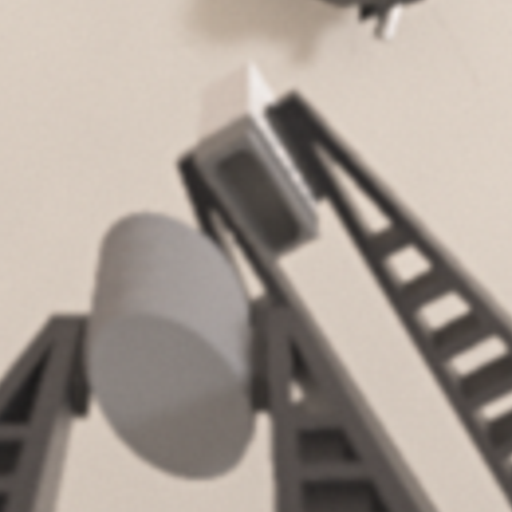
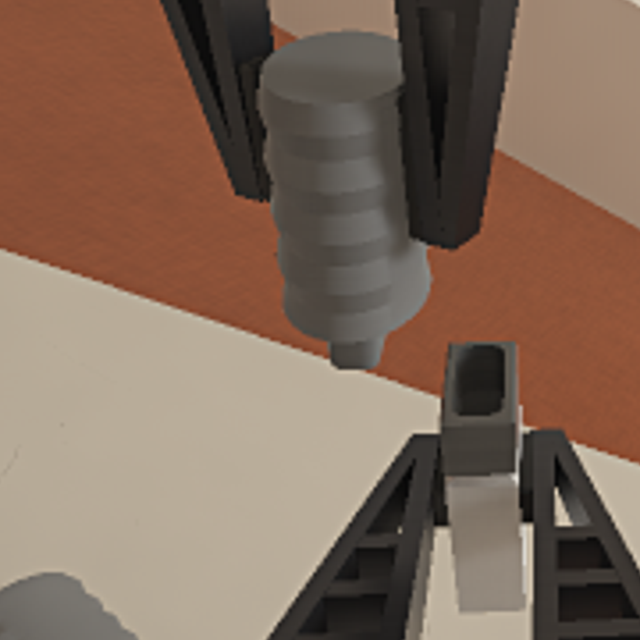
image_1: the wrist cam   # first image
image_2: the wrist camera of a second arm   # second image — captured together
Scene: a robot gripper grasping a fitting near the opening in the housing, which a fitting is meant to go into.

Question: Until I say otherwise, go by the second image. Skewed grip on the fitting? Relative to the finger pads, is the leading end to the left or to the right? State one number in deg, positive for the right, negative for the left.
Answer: -2
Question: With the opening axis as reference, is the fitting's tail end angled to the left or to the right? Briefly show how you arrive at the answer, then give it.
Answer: Leading end at (362, 336)
30 mm back along its center line: (341, 86)
If it were straight, that would be at (326, 86)
The difference has a component of 15.5 px to the right
At about 10.01 px/mm, that's 15.5 / 10.01 = 1.5 mm
Its tail end leans asin(1.5 / 30) = 3° that way, so its leading end points to the left
Answer: right
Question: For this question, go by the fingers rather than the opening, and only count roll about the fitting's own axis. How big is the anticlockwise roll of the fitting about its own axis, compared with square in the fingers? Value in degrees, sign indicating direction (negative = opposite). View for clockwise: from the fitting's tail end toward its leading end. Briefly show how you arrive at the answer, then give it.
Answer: Across its leading end, its midline runs from (339, 336) to (385, 337)
Square in the fingers, that would run from (344, 330) to (381, 343)
So it's rolled about 28° anticlockwise
Answer: 28
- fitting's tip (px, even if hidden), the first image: (174, 272)
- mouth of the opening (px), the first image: (258, 201)
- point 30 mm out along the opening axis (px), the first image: (260, 308)
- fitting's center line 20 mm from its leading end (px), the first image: (173, 345)
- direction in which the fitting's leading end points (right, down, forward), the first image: [-0.12, -0.40, 0.91]
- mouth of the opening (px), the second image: (479, 379)
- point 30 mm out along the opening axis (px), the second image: (460, 144)
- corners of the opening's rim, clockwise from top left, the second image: (457, 346), (505, 344), (503, 414), (450, 416)
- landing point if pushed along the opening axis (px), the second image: (369, 384)
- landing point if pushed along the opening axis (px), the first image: (177, 249)
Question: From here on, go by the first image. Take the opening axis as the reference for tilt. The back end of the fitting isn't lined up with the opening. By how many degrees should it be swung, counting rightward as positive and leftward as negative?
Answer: -2°
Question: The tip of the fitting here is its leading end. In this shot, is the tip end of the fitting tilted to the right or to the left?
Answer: It's tilted to the left.
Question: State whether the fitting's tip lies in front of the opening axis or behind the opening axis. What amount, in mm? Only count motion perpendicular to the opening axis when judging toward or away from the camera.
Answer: 7.8 mm behind
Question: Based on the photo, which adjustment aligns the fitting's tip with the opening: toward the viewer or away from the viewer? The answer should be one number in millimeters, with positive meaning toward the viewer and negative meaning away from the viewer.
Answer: 7.8
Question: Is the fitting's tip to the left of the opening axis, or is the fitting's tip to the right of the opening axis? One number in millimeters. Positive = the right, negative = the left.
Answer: -10.5
